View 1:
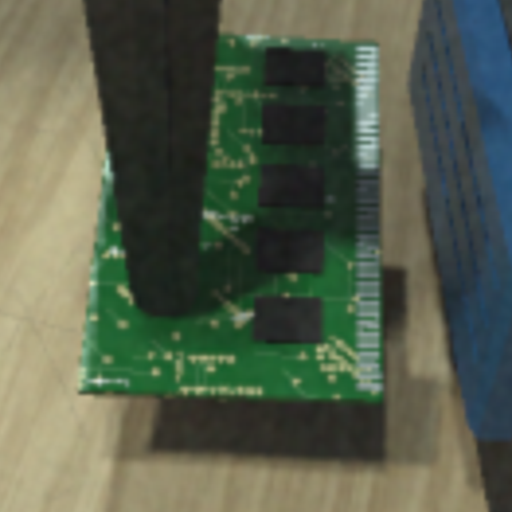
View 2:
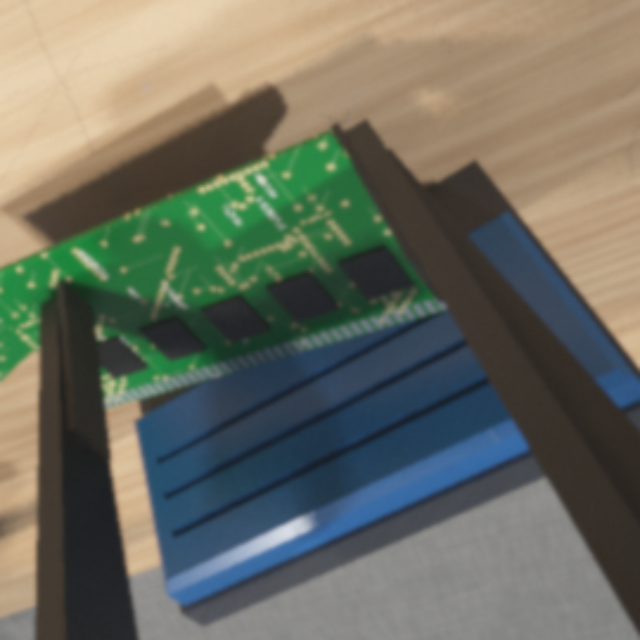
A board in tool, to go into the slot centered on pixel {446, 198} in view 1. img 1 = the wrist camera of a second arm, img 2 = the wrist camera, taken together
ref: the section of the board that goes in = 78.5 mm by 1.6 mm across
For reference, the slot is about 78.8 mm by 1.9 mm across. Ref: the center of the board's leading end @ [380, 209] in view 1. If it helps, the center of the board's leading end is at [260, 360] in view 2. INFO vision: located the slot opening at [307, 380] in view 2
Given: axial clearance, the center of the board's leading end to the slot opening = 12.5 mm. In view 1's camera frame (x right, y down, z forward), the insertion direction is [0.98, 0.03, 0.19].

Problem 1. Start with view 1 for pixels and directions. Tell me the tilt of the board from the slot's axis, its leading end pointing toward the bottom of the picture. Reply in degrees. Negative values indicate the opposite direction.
0
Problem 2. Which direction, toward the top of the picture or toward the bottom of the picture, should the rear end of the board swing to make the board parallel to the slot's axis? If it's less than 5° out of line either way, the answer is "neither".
neither
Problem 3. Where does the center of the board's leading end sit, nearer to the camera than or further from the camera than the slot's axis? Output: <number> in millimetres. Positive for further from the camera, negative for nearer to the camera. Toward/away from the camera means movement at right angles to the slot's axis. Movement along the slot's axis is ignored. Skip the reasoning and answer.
-2.5
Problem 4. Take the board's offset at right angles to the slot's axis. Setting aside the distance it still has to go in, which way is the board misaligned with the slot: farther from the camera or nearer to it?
Nearer
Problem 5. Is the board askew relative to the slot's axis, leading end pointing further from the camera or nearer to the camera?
nearer
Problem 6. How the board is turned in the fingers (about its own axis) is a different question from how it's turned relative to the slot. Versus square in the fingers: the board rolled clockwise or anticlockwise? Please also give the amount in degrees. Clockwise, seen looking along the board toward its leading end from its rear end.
clockwise, 11°
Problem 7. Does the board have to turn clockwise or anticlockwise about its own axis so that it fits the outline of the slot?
anticlockwise
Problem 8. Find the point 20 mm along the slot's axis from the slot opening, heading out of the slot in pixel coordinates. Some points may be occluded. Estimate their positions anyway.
[336, 193]
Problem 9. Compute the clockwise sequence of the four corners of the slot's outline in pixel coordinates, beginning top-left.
[423, 67], [477, 350], [474, 358], [422, 74]
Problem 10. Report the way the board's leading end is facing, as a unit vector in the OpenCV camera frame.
[0.99, 0.04, 0.09]
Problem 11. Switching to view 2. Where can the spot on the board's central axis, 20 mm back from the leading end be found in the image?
[208, 306]
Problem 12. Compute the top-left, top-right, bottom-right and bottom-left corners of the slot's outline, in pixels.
[161, 454], [472, 287], [477, 295], [163, 462]
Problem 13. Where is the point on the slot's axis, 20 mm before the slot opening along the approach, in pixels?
[254, 336]
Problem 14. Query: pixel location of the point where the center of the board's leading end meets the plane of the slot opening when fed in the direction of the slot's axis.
[293, 387]
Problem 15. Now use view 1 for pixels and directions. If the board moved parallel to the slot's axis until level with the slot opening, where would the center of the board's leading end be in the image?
[449, 212]
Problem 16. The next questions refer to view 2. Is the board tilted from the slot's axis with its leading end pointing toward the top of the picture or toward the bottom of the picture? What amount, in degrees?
down, 5°
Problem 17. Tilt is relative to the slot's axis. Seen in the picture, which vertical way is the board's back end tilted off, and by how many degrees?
Up, 5°
